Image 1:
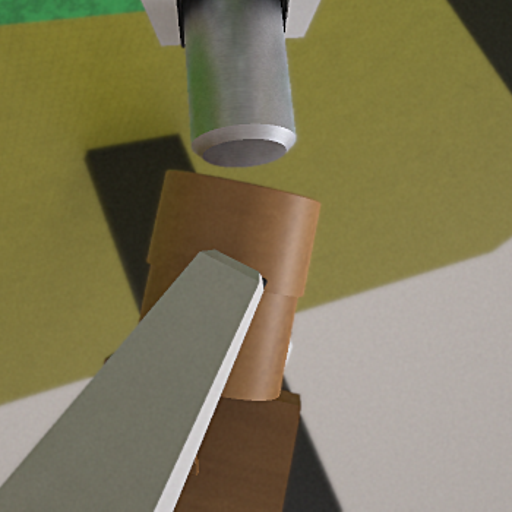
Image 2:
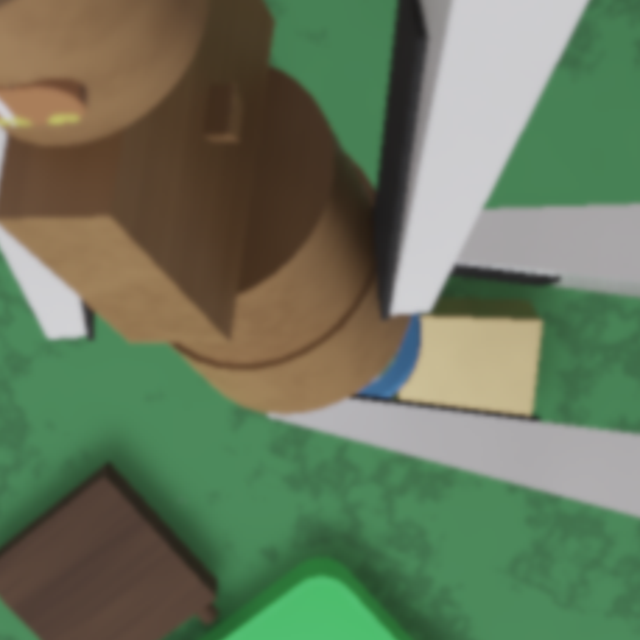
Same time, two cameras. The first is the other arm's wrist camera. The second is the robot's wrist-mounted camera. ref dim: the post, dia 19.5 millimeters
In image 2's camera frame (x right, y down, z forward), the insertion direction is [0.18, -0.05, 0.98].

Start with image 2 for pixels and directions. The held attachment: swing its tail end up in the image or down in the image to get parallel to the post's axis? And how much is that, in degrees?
17° down
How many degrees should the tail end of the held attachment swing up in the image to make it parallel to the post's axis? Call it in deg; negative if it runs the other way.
-17
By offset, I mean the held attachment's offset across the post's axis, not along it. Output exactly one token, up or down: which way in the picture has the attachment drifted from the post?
up
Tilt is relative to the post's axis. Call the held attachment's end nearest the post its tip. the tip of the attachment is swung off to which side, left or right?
right
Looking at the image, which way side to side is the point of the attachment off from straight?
Right
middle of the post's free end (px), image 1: [244, 153]
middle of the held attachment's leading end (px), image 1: [243, 186]
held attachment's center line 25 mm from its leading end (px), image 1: [215, 321]
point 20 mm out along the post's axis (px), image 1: [253, 262]
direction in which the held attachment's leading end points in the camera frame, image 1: [0.21, -0.97, 0.12]
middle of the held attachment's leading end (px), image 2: [297, 302]
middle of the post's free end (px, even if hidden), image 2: [322, 311]
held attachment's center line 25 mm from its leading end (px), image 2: [233, 218]
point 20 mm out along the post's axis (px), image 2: [311, 301]
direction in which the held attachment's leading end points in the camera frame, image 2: [0.37, 0.25, 0.89]
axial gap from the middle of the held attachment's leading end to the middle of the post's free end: 5.3 mm
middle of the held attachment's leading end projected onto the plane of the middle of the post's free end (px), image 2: [300, 304]
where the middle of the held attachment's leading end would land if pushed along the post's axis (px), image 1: [240, 159]
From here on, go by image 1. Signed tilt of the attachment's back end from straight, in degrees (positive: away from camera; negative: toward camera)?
+14°
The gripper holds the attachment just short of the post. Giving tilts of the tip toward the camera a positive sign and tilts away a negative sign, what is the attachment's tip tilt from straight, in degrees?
+14°
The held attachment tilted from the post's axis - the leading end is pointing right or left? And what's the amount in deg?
16° right
